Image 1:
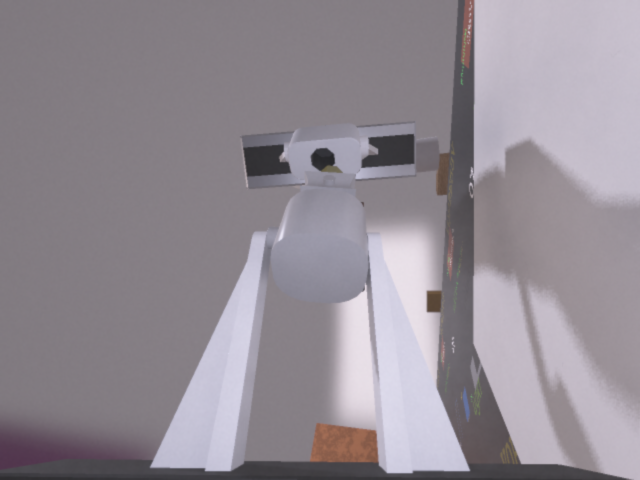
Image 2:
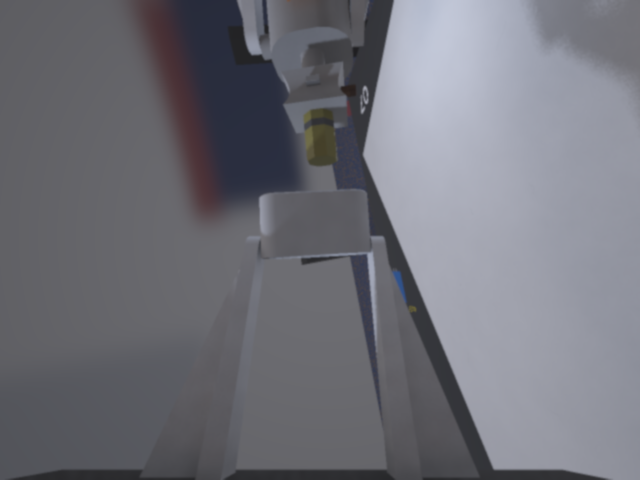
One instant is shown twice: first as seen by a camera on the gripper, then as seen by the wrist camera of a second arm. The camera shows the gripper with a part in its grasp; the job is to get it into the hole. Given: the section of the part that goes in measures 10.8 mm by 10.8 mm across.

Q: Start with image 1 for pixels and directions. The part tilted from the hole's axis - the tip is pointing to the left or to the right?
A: Right

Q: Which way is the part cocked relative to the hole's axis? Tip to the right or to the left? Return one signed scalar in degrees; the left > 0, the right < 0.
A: -2

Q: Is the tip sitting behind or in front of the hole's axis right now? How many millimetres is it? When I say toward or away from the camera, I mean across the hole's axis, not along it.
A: Behind, 1.7 mm
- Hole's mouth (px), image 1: (322, 159)
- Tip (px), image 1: (331, 175)
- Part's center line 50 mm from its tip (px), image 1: (322, 243)
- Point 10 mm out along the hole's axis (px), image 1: (321, 168)
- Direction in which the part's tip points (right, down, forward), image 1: [0.08, -0.65, 0.76]
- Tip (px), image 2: (322, 161)
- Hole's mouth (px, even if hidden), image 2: (311, 198)
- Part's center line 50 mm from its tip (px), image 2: (311, 36)
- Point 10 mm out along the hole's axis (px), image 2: (310, 172)
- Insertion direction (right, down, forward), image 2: [0.05, 0.99, -0.10]
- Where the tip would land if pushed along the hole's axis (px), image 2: (324, 196)
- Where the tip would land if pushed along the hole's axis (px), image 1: (332, 163)

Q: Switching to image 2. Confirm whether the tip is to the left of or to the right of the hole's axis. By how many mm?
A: Right, 4.8 mm
